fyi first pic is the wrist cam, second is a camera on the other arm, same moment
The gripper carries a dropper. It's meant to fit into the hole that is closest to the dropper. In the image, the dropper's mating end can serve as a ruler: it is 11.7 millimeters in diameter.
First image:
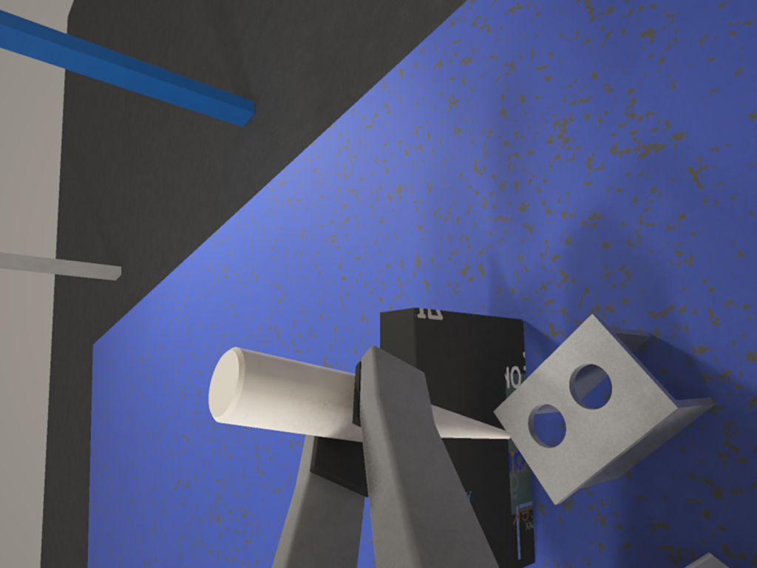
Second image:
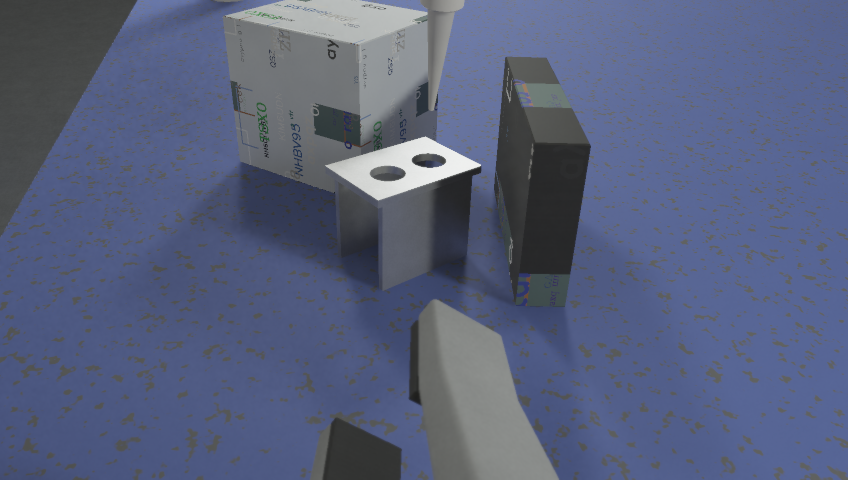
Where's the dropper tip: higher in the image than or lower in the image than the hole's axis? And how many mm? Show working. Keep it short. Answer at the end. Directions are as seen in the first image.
Tip at (508, 435), hole at (546, 425)
Gap along the axis ≈ 24.2 mm
Pushed straight in, it lands at (546, 430)
Its miss has a component of 4.5 px toward the bottom of the picture
Scale that way ≈ 2.77 px/mm
Offset = 4.5 / 2.77 = 1.6 mm
=> Lower, 1.6 mm

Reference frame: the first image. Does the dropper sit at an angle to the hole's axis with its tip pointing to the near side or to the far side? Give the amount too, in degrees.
Near side, 1°

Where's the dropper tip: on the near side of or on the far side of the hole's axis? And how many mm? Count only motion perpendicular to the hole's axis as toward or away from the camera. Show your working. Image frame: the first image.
The first image: tip at (508, 435), hole at (546, 425)
The second image: tip at (431, 109), hole at (428, 160)
Let g be the gap along the axis, d the offset away from the first image's camera, and s the offset downward in the first image
s ≈ 1.6 mm
In the first image it looks 13.4 mm out along the axis: 0.53 g + 0.85 d - 0.01 s = 13.4
In the second image it looks 22.7 mm out along the axis: 0.91 g + 0.08 d + 0.41 s = 22.7
Solving: g = 24.2 mm, d = 0.7 mm
=> Far side, 0.7 mm
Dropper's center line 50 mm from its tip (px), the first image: (400, 415)
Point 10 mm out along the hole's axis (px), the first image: (531, 427)
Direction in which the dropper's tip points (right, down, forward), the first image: [0.77, 0.28, 0.57]
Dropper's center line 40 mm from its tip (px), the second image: (439, 24)
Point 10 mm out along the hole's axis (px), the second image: (429, 140)
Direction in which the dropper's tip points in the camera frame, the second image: [-0.08, 0.75, 0.66]
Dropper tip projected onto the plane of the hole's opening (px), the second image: (429, 158)

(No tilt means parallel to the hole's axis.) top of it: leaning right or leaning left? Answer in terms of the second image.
right

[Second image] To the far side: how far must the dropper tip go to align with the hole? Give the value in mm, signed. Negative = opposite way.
-1.7

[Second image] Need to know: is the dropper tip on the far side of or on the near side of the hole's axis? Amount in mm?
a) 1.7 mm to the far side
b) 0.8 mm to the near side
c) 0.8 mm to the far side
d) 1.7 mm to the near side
a
